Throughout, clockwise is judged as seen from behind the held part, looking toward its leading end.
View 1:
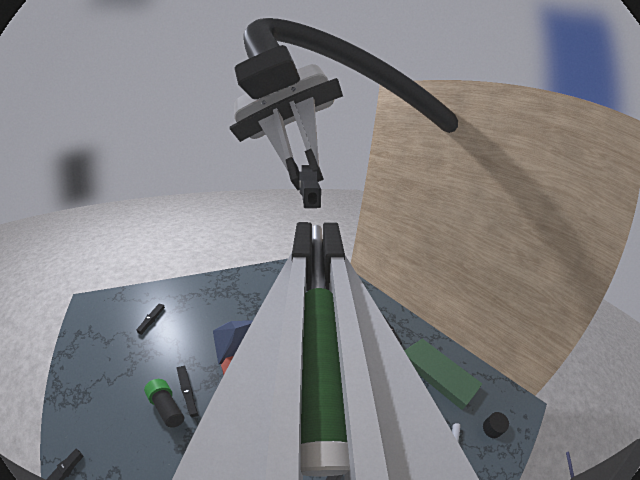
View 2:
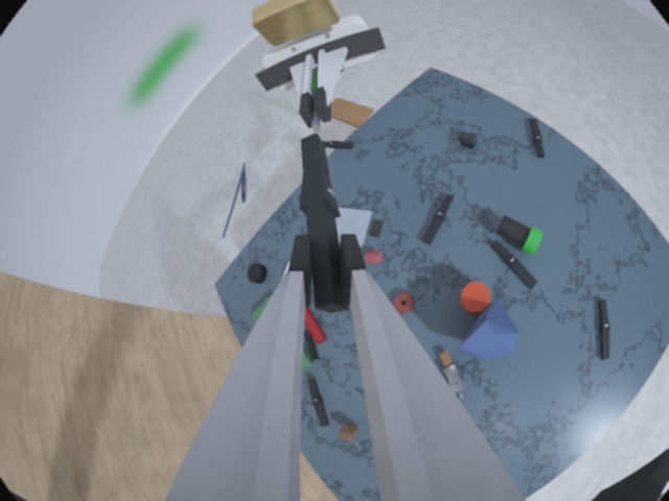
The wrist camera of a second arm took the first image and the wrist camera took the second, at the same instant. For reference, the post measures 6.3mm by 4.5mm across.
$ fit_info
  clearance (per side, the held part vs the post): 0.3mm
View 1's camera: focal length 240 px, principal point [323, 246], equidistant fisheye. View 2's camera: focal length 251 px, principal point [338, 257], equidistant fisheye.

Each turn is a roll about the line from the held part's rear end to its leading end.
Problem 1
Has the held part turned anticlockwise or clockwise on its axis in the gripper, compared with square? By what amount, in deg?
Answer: 24.5° anticlockwise
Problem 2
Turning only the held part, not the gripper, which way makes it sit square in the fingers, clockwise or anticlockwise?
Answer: Clockwise
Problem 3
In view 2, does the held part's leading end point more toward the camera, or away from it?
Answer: Away
